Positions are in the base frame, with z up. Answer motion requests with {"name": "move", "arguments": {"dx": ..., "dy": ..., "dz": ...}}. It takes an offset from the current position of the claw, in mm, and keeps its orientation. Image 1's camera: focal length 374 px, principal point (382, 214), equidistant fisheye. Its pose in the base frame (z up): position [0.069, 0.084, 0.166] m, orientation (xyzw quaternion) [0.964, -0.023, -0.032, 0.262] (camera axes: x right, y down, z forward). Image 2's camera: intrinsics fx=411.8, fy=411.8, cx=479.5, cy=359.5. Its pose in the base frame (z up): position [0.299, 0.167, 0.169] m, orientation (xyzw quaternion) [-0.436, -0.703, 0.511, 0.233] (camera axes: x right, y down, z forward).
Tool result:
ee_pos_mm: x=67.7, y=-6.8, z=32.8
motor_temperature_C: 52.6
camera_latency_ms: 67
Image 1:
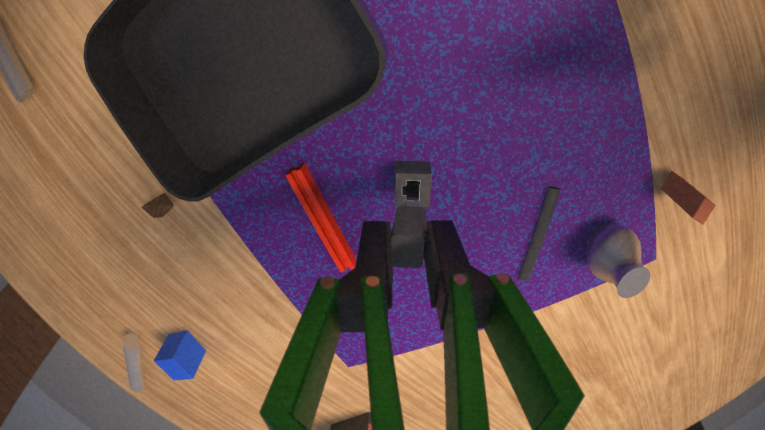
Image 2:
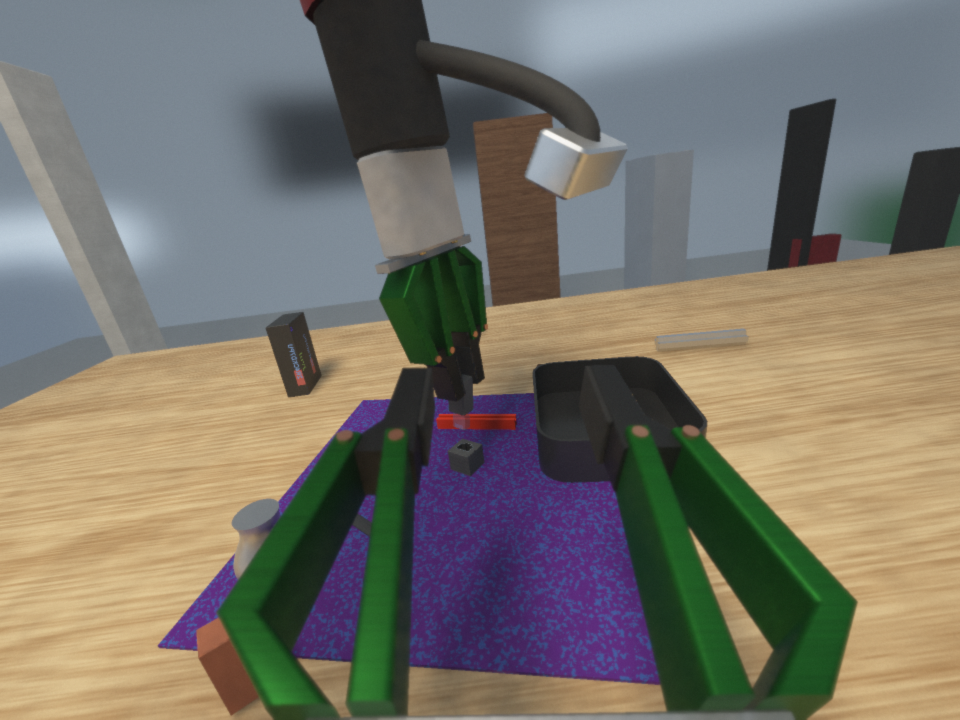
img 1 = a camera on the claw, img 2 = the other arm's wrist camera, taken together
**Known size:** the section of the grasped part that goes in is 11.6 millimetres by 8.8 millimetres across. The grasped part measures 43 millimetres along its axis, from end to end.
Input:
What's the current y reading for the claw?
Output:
-6.8

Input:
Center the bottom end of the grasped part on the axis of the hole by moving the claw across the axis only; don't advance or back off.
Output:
{"name": "move", "arguments": {"dx": 0.7, "dy": 0.4, "dz": 0.0}}
